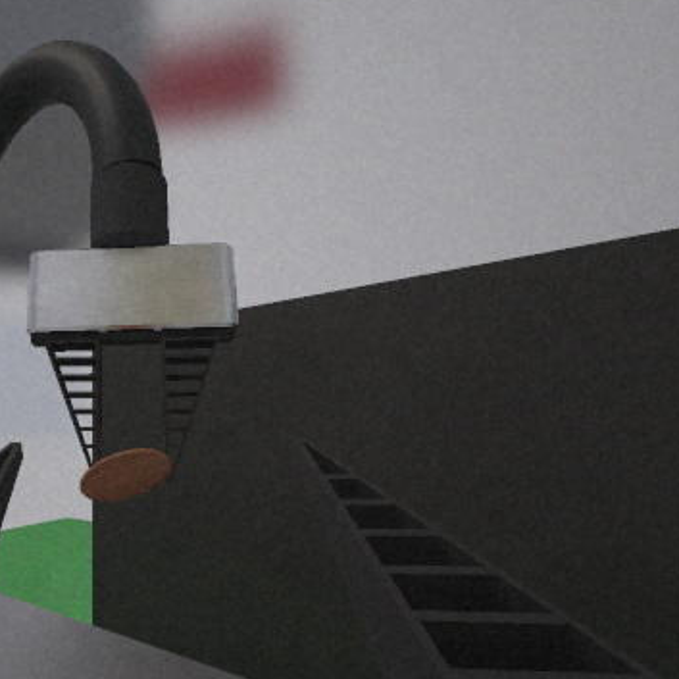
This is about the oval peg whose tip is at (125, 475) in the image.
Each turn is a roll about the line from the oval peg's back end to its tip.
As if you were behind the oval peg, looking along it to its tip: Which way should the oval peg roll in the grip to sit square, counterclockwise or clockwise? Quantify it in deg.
counterclockwise, 17 deg
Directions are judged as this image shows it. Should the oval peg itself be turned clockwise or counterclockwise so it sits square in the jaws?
clockwise
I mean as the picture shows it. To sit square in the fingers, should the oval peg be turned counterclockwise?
no
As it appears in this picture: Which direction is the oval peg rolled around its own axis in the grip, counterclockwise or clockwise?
counterclockwise
